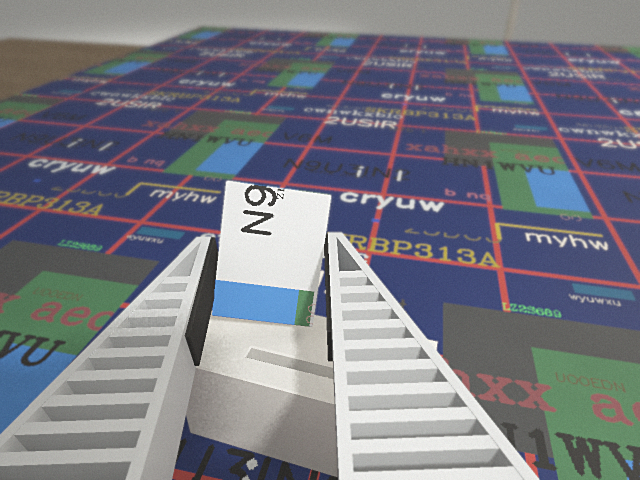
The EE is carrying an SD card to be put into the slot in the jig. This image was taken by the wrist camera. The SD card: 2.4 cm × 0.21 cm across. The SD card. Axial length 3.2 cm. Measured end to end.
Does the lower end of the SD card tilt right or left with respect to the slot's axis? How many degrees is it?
left, 11 degrees

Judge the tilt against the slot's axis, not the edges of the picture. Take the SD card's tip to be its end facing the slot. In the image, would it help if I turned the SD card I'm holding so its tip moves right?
Yes

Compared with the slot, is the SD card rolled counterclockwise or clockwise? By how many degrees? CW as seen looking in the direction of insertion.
counterclockwise, 18 degrees

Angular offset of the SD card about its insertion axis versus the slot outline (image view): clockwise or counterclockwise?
counterclockwise

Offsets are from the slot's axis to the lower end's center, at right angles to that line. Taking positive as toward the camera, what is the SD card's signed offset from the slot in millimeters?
-11.8 mm

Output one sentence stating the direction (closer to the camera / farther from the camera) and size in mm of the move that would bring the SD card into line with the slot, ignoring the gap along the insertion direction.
Move it 11.8 mm closer to the camera.

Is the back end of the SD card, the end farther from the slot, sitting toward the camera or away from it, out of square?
Away from it

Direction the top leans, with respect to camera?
Away from the camera.

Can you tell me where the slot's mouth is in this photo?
(299, 363)

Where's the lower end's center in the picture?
(262, 320)

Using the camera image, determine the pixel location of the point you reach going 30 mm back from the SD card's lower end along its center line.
(278, 196)

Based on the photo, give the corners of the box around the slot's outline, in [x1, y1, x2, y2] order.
[245, 346, 354, 382]

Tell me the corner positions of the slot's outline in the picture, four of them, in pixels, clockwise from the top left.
(251, 346), (354, 372), (351, 382), (245, 356)

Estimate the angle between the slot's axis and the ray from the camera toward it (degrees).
42 degrees

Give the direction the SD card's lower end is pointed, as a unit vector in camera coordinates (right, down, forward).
[-0.14, 0.98, 0.15]

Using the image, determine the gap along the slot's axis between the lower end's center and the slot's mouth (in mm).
3.1 mm

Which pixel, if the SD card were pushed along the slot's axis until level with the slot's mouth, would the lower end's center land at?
(263, 329)
